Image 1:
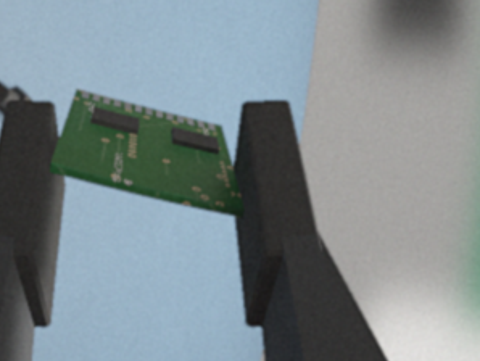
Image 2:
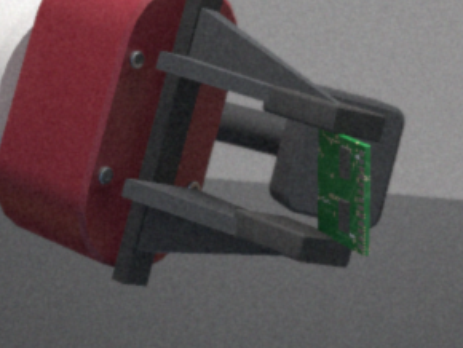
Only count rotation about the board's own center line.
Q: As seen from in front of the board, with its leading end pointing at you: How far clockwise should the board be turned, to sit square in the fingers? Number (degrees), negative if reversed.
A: +15
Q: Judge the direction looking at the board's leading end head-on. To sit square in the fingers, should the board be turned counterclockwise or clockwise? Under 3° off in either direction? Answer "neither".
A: clockwise
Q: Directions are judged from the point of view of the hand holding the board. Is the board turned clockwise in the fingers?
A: yes
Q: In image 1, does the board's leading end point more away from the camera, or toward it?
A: away
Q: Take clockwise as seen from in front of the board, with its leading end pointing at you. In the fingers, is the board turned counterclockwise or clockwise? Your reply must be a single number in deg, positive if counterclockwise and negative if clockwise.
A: +15
